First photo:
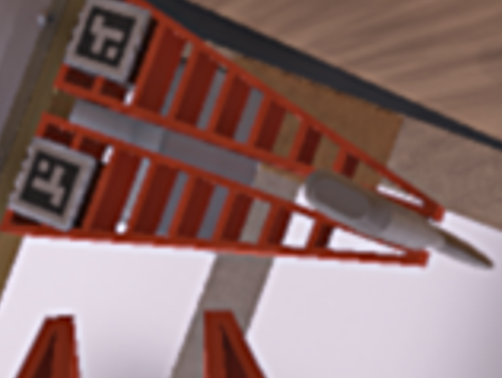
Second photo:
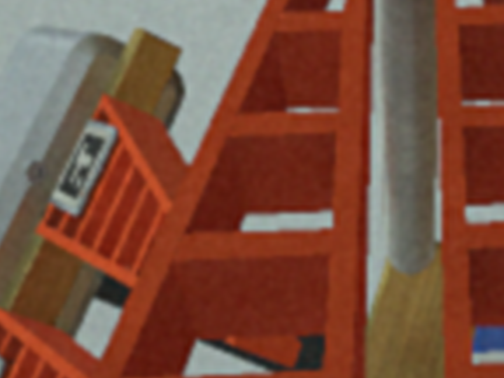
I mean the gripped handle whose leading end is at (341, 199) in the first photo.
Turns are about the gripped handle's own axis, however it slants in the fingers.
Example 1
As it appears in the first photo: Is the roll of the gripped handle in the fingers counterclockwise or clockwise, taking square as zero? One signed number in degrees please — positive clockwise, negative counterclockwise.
8
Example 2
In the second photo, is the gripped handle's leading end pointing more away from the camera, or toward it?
away
